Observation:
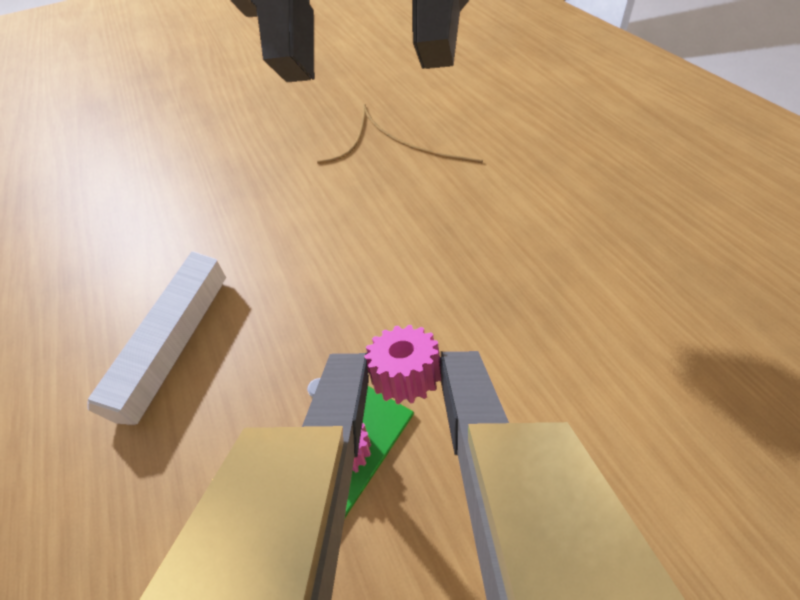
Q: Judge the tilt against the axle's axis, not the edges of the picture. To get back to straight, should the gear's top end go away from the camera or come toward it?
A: Toward
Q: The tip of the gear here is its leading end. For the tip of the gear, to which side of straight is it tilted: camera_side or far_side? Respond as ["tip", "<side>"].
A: ["tip", "camera_side"]
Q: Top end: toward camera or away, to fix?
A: toward
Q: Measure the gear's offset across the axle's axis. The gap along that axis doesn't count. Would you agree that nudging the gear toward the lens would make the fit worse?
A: Yes
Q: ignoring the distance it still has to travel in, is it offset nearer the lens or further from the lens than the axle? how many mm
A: nearer the lens, 11 mm
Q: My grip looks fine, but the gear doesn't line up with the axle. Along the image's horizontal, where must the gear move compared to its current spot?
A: To the left of it.
